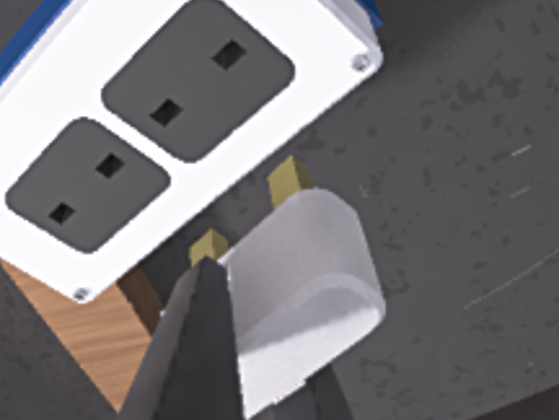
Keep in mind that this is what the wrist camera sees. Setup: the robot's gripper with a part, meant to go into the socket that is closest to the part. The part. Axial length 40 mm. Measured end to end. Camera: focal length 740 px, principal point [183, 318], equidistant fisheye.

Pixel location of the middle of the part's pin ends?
[246, 207]
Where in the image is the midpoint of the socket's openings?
[196, 84]
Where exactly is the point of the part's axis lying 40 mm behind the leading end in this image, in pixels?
[268, 367]
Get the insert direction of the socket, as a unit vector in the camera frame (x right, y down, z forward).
[0.04, -0.75, 0.66]
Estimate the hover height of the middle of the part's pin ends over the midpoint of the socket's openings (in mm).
44.2 mm
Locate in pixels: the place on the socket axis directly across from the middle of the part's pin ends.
[189, 204]
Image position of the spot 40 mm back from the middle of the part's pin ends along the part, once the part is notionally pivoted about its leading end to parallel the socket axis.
[249, 377]
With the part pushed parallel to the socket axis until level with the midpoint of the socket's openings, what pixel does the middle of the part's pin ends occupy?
[242, 86]
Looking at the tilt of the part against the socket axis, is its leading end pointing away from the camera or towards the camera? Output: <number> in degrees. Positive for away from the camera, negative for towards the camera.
4
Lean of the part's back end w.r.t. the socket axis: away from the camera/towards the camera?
towards
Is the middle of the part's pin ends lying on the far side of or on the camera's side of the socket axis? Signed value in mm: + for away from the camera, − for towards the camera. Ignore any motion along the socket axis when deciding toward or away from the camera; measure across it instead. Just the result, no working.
0.4
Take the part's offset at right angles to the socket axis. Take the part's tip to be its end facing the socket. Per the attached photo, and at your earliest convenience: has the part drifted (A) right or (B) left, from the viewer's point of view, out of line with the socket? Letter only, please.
A
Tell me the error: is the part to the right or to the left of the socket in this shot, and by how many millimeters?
To the right, 10.7 millimeters
